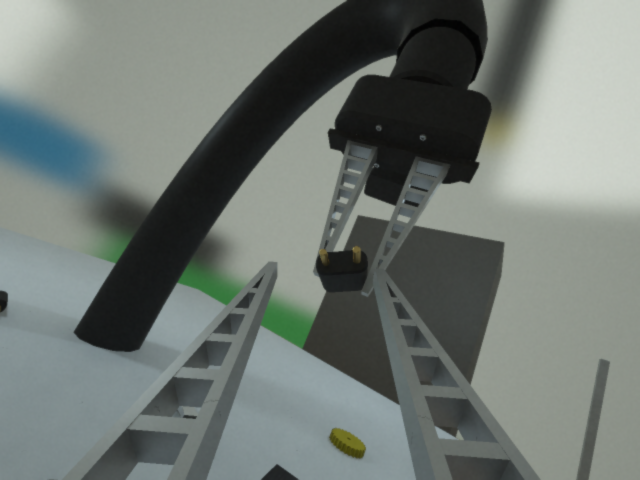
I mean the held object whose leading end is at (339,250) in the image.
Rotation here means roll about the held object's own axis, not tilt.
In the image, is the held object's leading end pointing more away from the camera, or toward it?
Toward
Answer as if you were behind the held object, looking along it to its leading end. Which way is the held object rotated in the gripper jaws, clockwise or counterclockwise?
Clockwise
